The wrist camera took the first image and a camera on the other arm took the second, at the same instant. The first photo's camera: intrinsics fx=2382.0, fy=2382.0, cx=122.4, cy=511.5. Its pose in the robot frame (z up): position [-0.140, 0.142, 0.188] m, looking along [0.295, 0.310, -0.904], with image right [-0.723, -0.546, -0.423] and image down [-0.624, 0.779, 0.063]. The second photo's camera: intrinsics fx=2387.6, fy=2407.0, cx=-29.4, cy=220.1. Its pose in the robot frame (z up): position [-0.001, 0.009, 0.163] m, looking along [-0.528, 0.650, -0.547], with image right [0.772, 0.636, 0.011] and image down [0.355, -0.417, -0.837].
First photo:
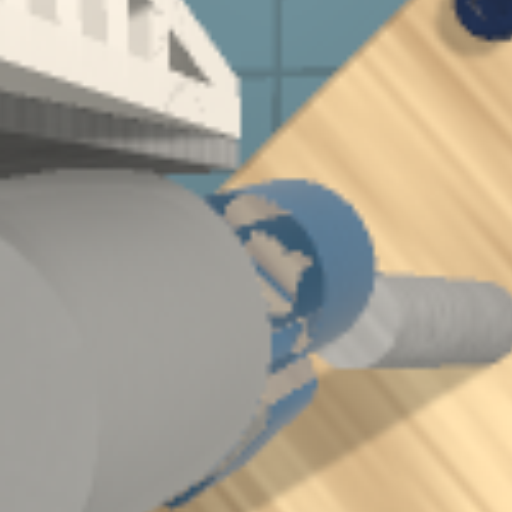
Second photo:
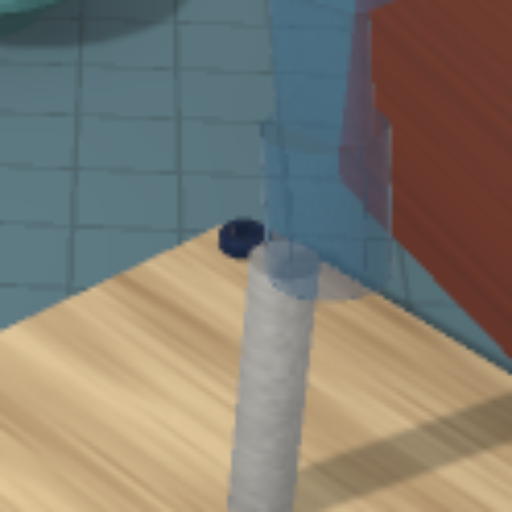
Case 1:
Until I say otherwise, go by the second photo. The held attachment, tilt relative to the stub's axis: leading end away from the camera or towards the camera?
Towards

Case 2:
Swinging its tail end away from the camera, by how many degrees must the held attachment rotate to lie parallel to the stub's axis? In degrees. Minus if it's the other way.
-6

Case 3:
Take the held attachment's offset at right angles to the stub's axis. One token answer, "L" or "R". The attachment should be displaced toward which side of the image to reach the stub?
L

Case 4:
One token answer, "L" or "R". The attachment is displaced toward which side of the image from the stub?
R

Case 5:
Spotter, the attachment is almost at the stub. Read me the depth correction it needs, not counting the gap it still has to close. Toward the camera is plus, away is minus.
-3 mm

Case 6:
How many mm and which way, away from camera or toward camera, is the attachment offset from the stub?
3 mm toward the camera.
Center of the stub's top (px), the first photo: (351, 319)
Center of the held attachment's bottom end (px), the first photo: (291, 265)
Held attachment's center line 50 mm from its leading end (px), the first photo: (35, 363)
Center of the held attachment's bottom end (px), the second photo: (330, 273)
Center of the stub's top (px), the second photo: (284, 260)
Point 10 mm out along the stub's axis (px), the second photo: (293, 169)
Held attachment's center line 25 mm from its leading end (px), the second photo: (319, 20)
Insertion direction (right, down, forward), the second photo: [-0.01, 0.84, 0.55]
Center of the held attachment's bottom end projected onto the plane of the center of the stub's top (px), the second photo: (329, 283)
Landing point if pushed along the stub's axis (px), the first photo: (297, 266)

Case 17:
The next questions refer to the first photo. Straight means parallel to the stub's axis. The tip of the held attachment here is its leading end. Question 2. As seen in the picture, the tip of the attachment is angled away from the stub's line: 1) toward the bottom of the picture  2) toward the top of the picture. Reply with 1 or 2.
2

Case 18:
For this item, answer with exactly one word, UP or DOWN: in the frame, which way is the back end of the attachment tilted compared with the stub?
DOWN

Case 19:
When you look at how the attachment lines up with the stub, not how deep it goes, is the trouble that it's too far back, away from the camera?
Yes
